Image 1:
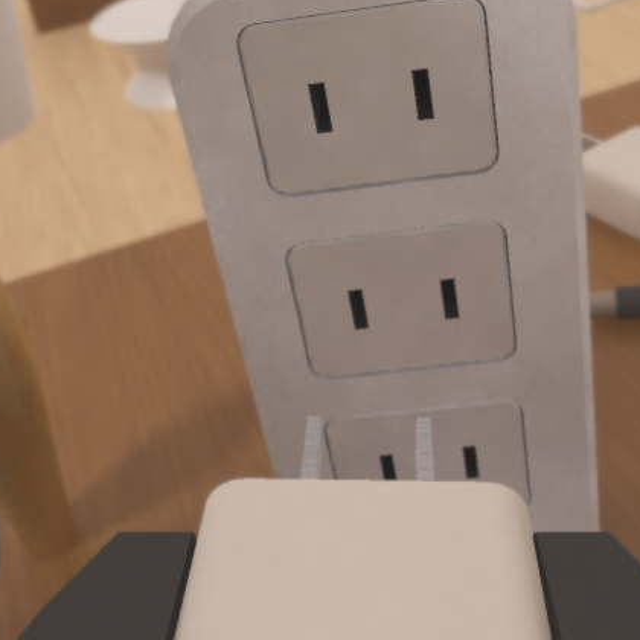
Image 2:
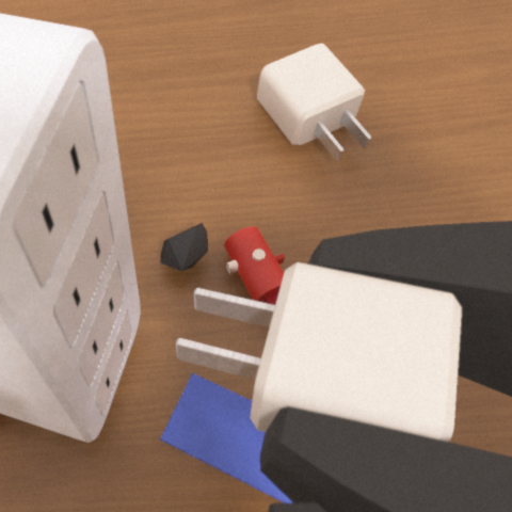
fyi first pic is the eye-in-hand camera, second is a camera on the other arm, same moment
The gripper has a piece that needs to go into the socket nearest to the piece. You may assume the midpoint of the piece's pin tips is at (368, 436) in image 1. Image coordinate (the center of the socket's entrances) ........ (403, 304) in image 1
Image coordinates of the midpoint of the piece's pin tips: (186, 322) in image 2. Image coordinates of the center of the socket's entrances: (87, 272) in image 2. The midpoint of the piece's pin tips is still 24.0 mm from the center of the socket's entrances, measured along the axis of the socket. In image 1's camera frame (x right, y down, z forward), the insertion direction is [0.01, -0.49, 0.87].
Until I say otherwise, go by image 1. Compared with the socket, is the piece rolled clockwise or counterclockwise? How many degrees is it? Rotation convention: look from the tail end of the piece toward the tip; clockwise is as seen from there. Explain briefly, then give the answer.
Across its tip, its midline runs from (308, 435) to (429, 437)
Matched to the socket, that would run from (309, 443) to (428, 430)
So it's rolled about 8° clockwise
=> clockwise, 8°

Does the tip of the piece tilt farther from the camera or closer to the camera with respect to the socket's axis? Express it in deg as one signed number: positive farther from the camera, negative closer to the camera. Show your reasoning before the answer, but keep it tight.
If it were straight, the piece would be seen about 44° from end-on
It's seen about 39° from end-on
Its tail end leans 44 - 39 = 5° closer to the camera, so its tip points farther from the camera
=> 5

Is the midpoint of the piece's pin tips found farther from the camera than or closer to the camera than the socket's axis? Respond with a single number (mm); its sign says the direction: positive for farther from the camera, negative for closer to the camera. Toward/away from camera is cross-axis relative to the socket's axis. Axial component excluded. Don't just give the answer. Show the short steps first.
Image 1: tip at (368, 436), socket at (403, 304)
Image 2: tip at (186, 322), socket at (87, 272)
Let g be the gap along the axis, d the offset away from image 1's camera, and s the offset to the right in image 1
s ≈ -4.8 mm
In image 1 it looks 15.2 mm out along the axis: 0.6 g + 0.8 d + 0.02 s = 15.2
In image 2 it looks 22.6 mm out along the axis: 0.96 g + 0.24 d + 0.14 s = 22.6
Solving: g = 24.0 mm, d = 1.2 mm
=> 1.2
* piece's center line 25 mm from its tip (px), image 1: (364, 610)
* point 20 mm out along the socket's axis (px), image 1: (408, 404)
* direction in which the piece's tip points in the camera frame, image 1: [0.02, -0.41, 0.91]
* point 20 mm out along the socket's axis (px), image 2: (174, 296)
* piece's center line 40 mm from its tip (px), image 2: (389, 372)
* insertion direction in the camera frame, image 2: [-0.94, -0.26, 0.21]
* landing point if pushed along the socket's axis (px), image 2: (79, 292)
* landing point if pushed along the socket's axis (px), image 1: (369, 312)
